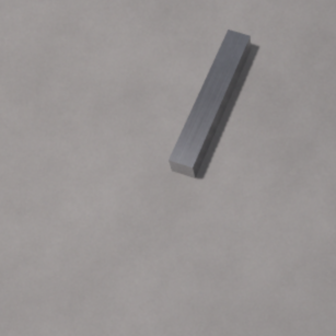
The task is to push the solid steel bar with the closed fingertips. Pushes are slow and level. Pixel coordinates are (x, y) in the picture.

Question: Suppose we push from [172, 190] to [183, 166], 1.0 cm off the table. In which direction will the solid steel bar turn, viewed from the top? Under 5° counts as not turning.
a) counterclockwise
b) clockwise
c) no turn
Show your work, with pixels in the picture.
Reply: In the picture, it goes mostly up.
The center of mass is at [212, 101].
The push's line passes through the center of mass.
Pushing up, through the center of mass, slides it with almost no turn.
Answer: c
